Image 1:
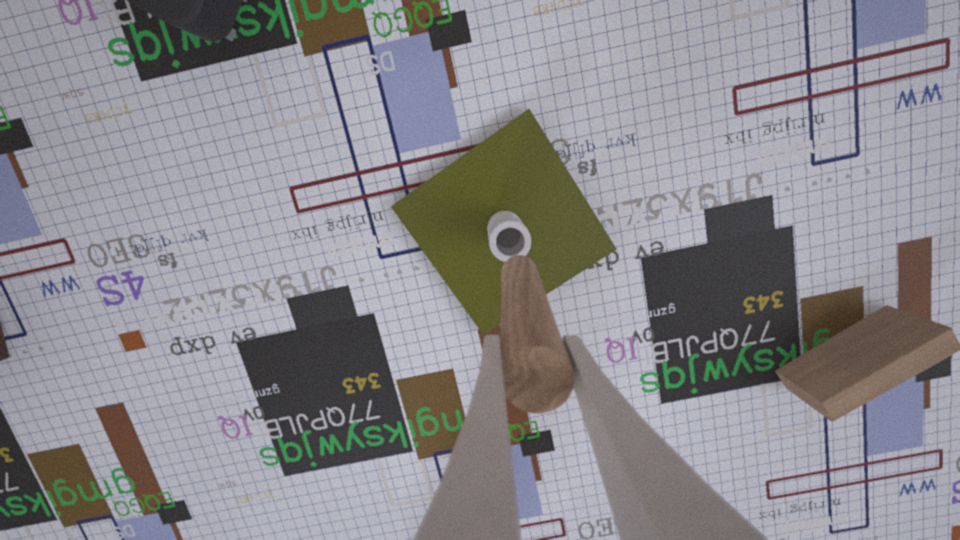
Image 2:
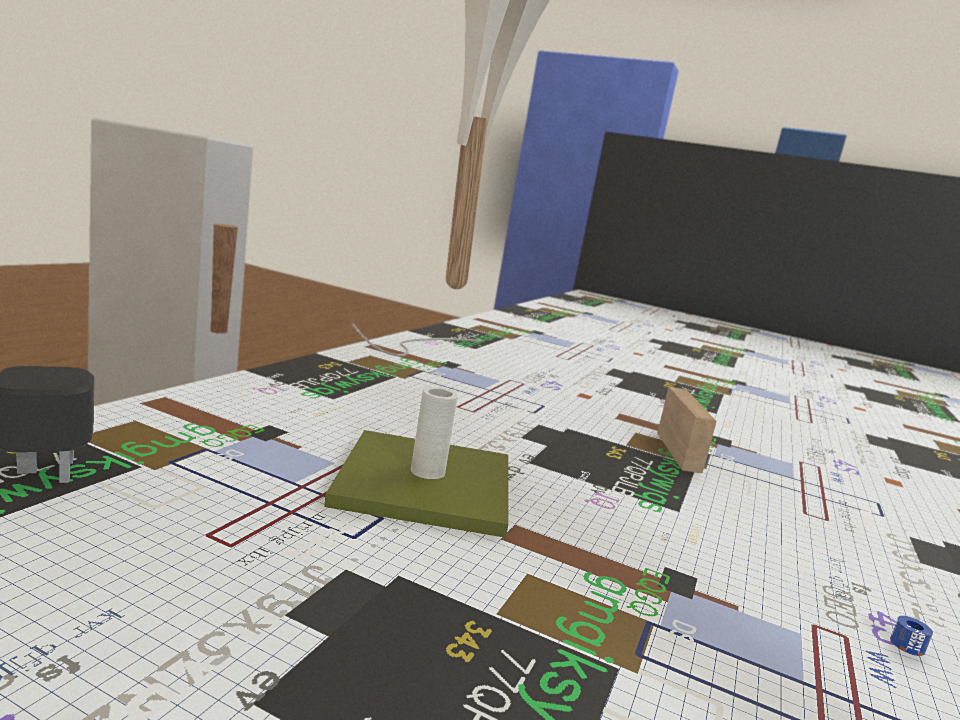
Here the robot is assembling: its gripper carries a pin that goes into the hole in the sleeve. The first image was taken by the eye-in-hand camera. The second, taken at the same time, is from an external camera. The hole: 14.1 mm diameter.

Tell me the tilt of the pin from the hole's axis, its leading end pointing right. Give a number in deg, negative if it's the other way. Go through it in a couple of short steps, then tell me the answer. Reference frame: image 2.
Leading end at [455, 289]
50 mm back along its center line: [466, 196]
If it were straight, that would be at [469, 196]
The difference has a component of 3.4 px left
At about 1.89 px/mm, that's 3.4 / 1.89 = 1.8 mm
Its back end leans asin(1.8 / 50) = 2° that way, so its leading end points right
Final answer: 2

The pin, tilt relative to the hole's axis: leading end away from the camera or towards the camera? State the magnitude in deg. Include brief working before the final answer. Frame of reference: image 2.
If it were straight, the pin would be seen about 81° from end-on
It's seen about 80° from end-on
Its back end leans 81 - 80 = 1° towards the camera, so its leading end points away from the camera
Final answer: Away, 1 degree
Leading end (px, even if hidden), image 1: [518, 269]
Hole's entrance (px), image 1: [510, 241]
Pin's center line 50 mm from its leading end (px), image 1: [525, 310]
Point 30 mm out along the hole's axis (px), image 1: [514, 253]
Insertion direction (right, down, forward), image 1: [0.00, -0.23, 0.97]
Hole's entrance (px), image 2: [440, 392]
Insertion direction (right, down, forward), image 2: [-0.16, 0.95, 0.26]
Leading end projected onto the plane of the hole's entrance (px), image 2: [439, 392]
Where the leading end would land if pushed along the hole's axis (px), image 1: [508, 241]
